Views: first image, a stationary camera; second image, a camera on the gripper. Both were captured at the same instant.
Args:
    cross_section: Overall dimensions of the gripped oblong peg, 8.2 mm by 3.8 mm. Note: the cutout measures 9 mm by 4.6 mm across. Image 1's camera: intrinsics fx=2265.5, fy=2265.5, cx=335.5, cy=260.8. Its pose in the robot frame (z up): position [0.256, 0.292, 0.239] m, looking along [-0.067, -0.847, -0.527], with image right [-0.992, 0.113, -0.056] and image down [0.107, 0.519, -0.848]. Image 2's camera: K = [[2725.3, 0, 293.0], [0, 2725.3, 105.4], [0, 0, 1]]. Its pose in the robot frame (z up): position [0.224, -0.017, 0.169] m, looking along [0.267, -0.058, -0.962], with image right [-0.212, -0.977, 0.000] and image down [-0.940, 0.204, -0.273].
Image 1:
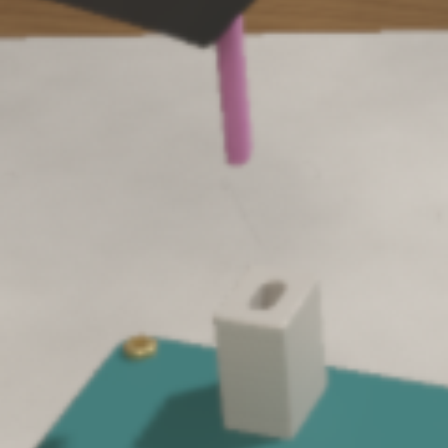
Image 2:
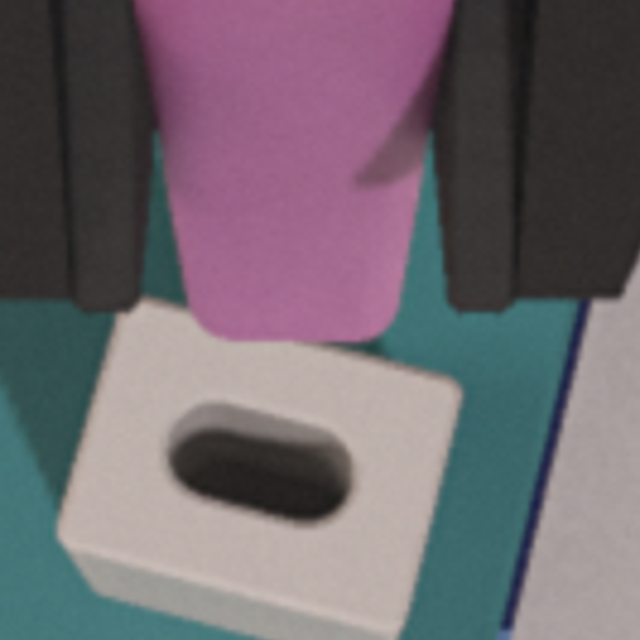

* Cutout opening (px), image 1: [266, 294]
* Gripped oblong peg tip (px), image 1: [239, 153]
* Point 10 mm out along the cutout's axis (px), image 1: [262, 242]
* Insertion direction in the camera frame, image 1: [0.06, 0.85, 0.53]
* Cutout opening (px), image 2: [260, 460]
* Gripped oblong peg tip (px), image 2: [293, 293]
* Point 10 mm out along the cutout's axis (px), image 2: [257, 426]
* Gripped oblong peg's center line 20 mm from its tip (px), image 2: [293, 162]
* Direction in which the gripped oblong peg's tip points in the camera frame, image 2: [0.00, 0.27, 0.96]
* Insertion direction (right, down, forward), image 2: [0.00, 0.27, 0.96]
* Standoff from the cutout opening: 25.4 mm
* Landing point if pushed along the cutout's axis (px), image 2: [293, 404]
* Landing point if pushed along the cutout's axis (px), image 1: [251, 289]
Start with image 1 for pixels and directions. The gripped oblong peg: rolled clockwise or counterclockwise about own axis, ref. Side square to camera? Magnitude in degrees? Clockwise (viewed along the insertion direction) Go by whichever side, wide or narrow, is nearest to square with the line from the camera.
Unclear from this view: somewhere between 23° clockwise and 10° counterclockwise. I'd look again from closer, or from another side.
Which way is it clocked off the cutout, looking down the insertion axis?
Counterclockwise
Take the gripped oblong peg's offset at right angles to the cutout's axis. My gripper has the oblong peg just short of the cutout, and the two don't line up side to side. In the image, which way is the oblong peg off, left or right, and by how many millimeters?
Left, 2.3 mm
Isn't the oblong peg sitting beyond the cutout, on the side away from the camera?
Yes
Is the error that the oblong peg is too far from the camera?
Yes
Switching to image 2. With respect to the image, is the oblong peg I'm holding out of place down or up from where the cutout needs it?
up
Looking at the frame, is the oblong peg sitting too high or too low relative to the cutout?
Too high
